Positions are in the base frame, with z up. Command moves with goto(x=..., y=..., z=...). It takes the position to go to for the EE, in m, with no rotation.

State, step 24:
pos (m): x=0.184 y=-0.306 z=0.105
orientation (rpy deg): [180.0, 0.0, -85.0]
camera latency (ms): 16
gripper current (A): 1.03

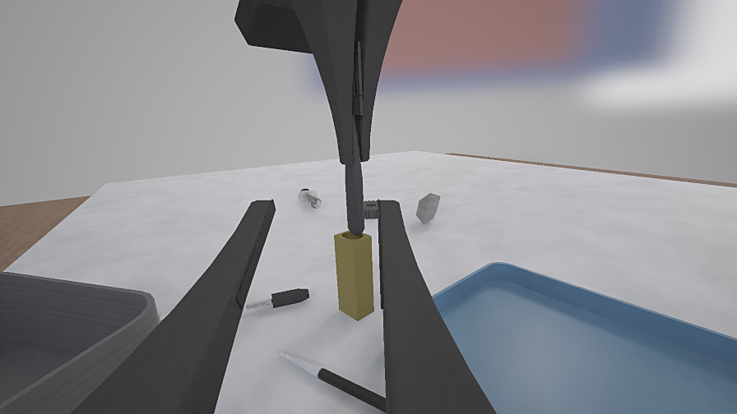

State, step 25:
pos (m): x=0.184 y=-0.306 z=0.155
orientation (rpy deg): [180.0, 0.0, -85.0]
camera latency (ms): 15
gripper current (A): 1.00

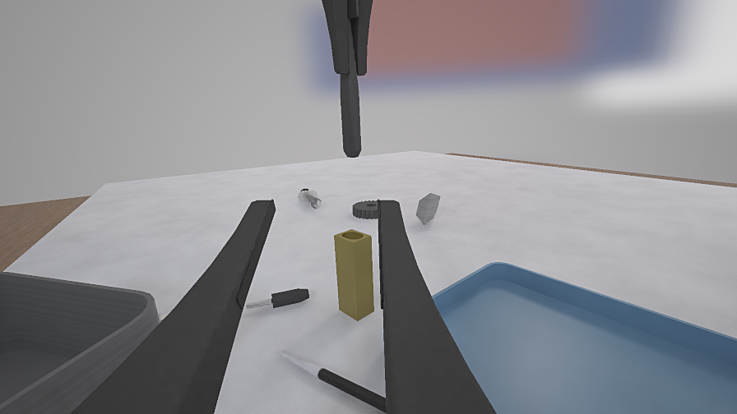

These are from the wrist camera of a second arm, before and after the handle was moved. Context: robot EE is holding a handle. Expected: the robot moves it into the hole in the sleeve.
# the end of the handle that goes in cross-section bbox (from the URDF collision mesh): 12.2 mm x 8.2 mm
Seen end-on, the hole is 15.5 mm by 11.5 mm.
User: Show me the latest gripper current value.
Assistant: 1.00 A
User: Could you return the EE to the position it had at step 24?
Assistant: goto(x=0.184, y=-0.306, z=0.105)
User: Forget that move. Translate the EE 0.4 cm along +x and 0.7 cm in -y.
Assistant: goto(x=0.188, y=-0.313, z=0.155)
